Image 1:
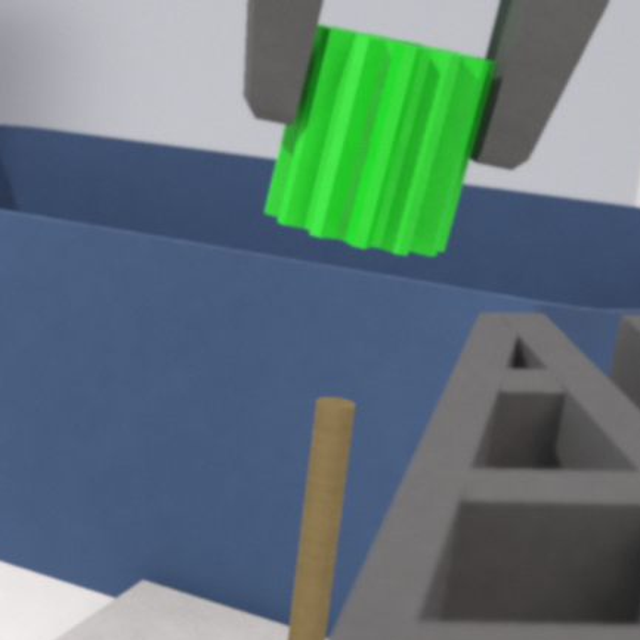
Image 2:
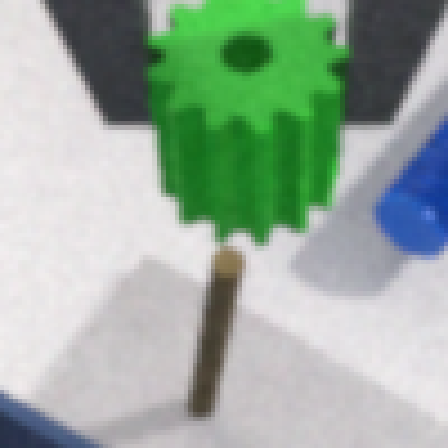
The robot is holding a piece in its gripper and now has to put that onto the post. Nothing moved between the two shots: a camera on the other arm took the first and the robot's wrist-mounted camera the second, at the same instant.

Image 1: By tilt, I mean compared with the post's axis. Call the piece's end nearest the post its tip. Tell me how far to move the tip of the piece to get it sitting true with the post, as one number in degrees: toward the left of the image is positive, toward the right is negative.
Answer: -7°
